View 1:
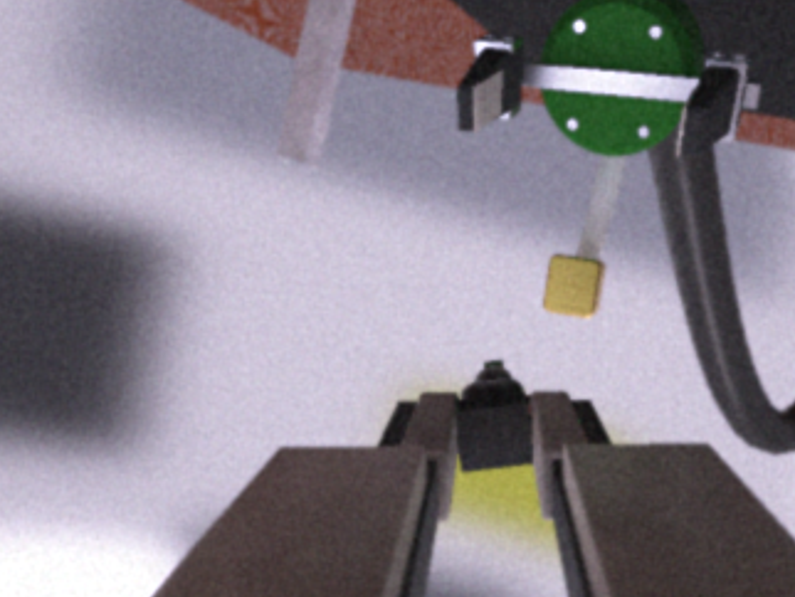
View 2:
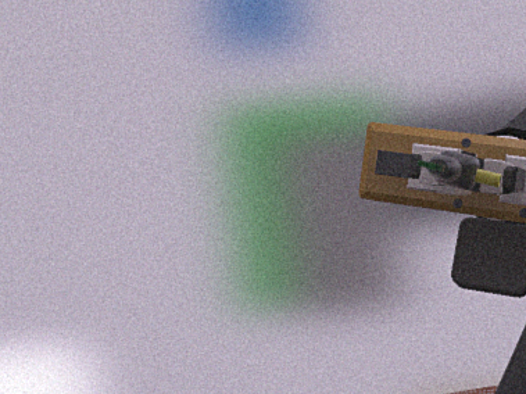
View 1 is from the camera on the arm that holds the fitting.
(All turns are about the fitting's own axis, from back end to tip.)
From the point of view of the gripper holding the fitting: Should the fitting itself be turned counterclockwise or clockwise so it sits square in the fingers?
clockwise
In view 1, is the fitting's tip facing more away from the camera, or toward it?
away
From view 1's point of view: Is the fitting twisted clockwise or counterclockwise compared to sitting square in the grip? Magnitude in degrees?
7° counterclockwise
